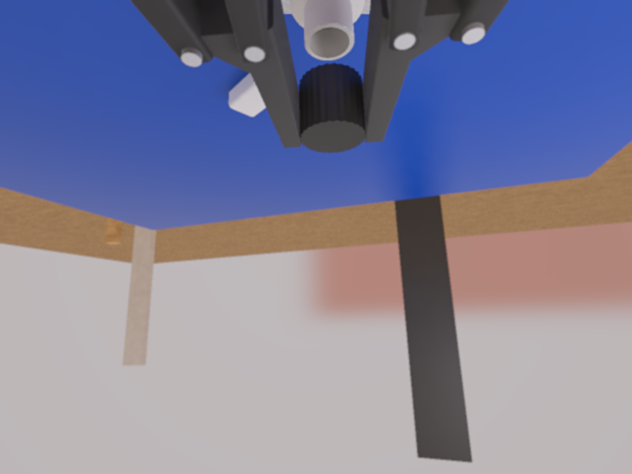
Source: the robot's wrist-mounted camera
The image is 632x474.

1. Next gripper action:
It's lined up and straight, so guide it straight on.
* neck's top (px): [329, 43]
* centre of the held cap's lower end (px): [330, 85]
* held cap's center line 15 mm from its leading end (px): [332, 119]
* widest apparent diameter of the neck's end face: 50 px
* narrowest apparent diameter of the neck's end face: 37 px
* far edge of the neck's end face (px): [330, 60]
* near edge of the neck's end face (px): [328, 23]
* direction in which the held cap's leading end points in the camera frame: [-0.03, -0.97, 0.23]
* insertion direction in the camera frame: [-0.03, -0.97, 0.23]
